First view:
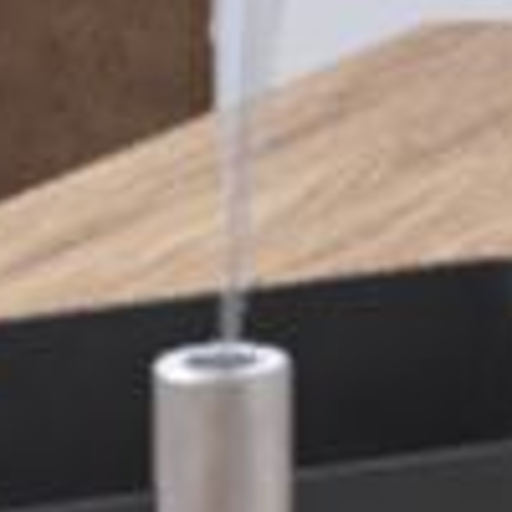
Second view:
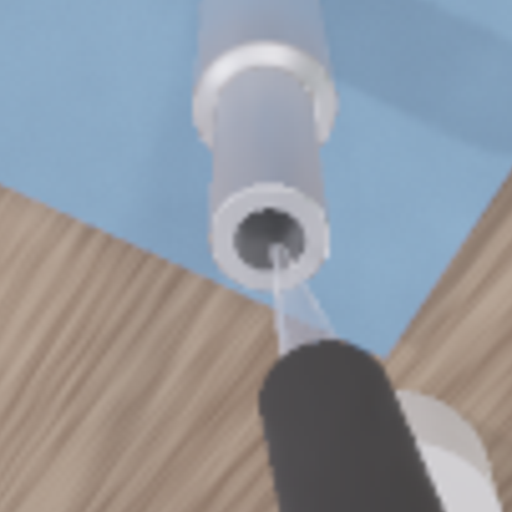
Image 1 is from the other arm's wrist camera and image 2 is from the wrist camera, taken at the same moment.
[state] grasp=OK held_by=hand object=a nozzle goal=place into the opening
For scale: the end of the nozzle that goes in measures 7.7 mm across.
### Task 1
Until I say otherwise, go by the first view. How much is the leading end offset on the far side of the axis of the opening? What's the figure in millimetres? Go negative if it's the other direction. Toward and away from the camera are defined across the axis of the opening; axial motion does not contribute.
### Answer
+0.1
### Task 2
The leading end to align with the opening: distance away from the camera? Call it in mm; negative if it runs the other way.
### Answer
-0.1
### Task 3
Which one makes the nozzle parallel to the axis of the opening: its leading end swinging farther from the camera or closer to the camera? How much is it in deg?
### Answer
8° farther
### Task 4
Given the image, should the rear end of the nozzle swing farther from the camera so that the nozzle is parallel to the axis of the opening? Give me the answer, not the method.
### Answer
No
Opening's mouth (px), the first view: [221, 361]
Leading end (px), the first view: [230, 344]
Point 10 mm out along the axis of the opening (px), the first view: [220, 270]
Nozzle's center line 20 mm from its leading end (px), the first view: [239, 155]
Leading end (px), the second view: [278, 248]
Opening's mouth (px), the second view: [269, 240]
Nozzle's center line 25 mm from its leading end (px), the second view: [305, 337]
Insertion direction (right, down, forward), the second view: [0.08, -0.39, 0.92]
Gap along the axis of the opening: 1.8 mm
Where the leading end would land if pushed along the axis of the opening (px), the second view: [277, 240]
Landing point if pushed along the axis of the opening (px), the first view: [230, 360]
